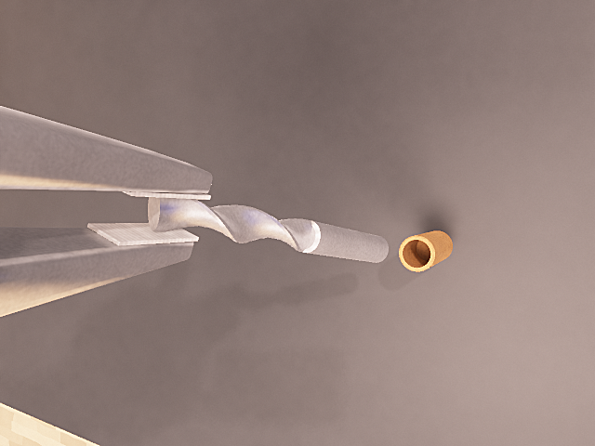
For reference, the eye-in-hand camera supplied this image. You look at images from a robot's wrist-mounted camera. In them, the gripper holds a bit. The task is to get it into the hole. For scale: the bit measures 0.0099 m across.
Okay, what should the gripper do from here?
Swing the bit's back end 13° down in the image and 9° towards the camera, pivoting on its leading end. Shift the bit 6.0 mm down in the image and 7.9 mm towards the camera. Then slide it straight in.
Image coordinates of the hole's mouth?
(416, 253)
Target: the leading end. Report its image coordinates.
(377, 249)
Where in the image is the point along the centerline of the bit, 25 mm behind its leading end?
(339, 242)
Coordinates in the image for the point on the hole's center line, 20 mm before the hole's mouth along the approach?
(403, 258)
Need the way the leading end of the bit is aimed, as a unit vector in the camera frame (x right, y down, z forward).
[0.62, 0.14, 0.77]
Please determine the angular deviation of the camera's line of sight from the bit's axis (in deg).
30
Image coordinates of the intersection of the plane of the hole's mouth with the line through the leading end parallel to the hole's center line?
(393, 245)
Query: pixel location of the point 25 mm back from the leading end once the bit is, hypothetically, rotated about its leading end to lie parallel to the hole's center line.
(354, 255)
